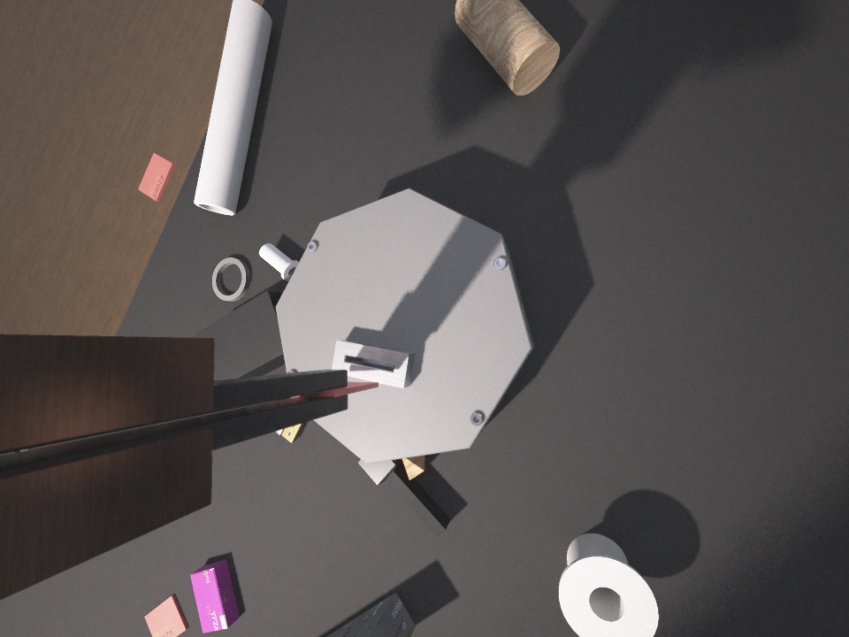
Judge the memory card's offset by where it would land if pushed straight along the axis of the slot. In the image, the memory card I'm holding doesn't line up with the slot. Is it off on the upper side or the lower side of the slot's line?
lower

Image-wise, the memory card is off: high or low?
Low

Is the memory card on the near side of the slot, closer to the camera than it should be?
No

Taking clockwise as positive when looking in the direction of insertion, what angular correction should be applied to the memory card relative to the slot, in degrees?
11.1°

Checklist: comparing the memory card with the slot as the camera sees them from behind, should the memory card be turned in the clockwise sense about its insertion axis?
Yes
